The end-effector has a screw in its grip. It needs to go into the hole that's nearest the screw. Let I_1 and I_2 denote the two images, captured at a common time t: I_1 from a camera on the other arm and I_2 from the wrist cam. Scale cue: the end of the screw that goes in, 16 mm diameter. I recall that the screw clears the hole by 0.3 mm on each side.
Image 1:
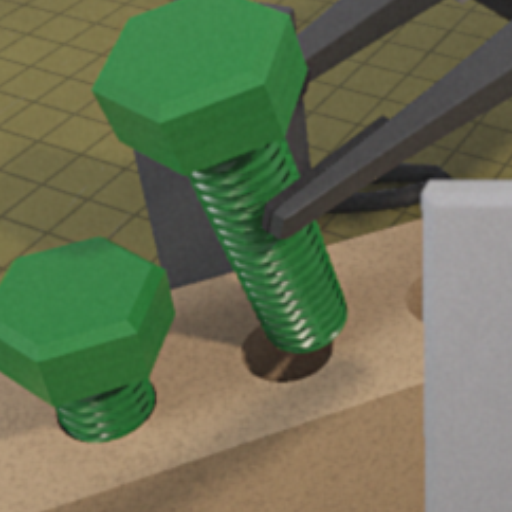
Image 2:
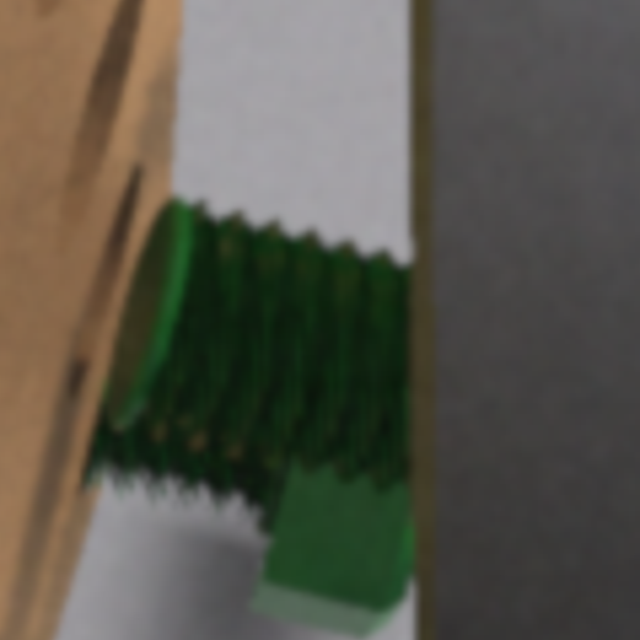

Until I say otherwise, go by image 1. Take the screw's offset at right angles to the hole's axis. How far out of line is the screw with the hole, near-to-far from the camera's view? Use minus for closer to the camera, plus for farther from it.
+3.7 mm

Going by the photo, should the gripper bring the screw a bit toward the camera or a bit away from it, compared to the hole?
A bit toward the camera, 3.7 mm.

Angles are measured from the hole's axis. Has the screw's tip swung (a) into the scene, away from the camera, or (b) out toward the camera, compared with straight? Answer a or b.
a

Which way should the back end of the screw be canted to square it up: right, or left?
It should be canted right.

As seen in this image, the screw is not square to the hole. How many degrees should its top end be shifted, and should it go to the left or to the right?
11 degrees, to the right

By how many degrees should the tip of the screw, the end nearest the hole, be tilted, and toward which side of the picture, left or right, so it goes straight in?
11° to the left

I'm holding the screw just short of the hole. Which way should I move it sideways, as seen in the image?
Left.

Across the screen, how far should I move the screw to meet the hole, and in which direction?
4.2 mm to the left

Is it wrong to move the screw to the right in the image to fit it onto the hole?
Yes
